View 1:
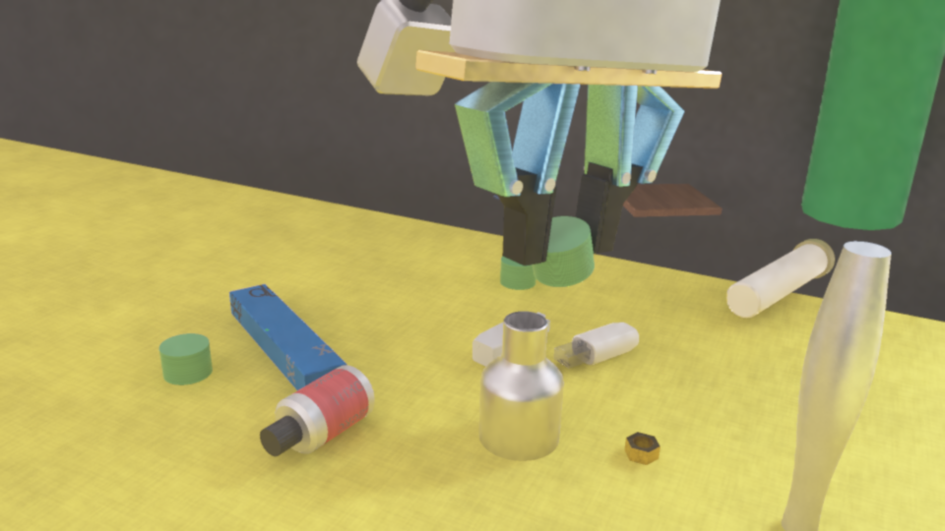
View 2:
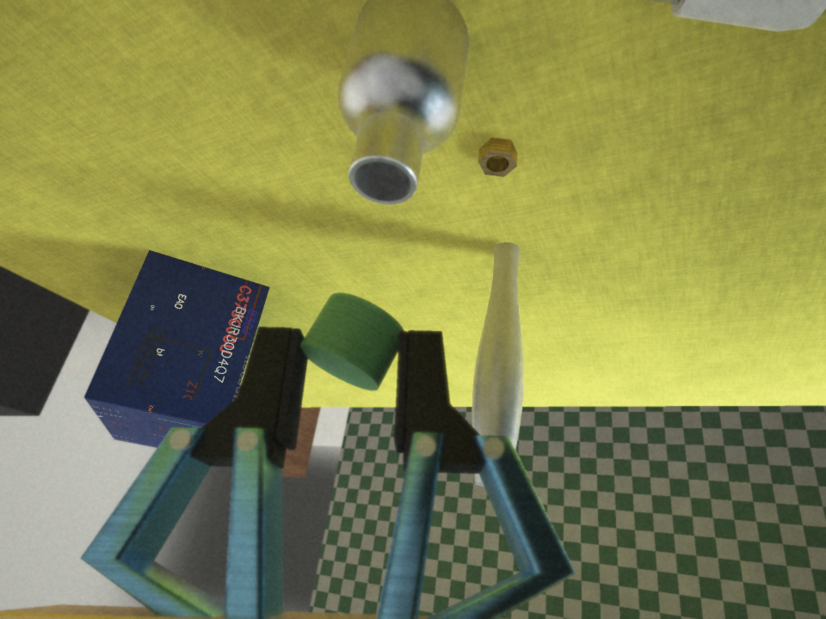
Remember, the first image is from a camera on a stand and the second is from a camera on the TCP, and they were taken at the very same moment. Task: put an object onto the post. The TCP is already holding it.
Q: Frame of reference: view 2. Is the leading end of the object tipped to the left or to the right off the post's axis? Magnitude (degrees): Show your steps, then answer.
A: Leading end at (367, 317)
10 mm back along its center line: (350, 348)
If it were straight, that would be at (361, 351)
The difference has a component of 11.3 px to the left
At about 3.82 px/mm, that's 11.3 / 3.82 = 3.0 mm
Its rear end leans asin(3.0 / 10) = 17° that way, so its leading end points to the right
=> Right, 17°
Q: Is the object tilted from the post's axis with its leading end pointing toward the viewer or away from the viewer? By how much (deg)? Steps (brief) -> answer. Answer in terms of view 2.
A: Leading end at (367, 317)
10 mm back along its center line: (350, 348)
If it were straight, that would be at (361, 351)
The difference has a component of 1.2 px away from the viewer
At about 1.38 px/mm, that's 1.2 / 1.38 = 0.9 mm
Its rear end leans asin(0.9 / 10) = 5° that way, so its leading end points toward the viewer
=> Toward, 5°
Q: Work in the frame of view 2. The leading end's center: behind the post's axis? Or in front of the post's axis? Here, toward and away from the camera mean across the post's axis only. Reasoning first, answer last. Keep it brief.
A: View 2: leading end at (367, 317), post at (382, 182)
View 1: leading end at (564, 268), post at (525, 320)
Let g be the gap along the axis, d the offset away from view 2's camera, and s the offset to the right in view 2
s ≈ 3.3 mm
In view 2 it looks 35.5 mm out along the axis: 0.76 g + 0.64 d - 0.01 s = 35.5
In view 1 it looks 20.5 mm out along the axis: 0.89 g - 0.38 d + 0.25 s = 20.5
Solving: g = 30.4 mm, d = 19.4 mm
=> Behind
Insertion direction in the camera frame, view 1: [-0.03, 0.92, 0.39]
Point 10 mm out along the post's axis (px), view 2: (376, 212)
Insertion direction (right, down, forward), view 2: [0.13, -0.89, 0.44]
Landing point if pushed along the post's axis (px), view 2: (385, 227)
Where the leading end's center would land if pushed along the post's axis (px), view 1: (558, 339)
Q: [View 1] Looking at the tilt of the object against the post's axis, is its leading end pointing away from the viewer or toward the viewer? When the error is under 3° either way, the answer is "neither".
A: Away
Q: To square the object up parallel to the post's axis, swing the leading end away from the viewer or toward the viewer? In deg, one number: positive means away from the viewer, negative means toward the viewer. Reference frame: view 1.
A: -14
